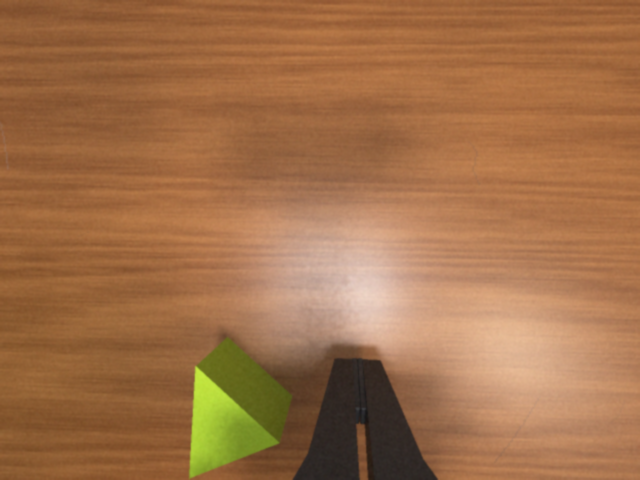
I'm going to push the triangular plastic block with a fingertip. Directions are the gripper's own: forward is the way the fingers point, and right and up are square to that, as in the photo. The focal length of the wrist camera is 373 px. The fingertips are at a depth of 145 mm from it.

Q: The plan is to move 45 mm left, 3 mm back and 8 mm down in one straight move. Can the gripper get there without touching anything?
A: No.

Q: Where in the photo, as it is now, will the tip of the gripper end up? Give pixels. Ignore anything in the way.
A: (242, 381)

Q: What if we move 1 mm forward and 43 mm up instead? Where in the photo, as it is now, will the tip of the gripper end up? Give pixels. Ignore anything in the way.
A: (363, 266)

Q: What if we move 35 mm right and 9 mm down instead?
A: (445, 386)
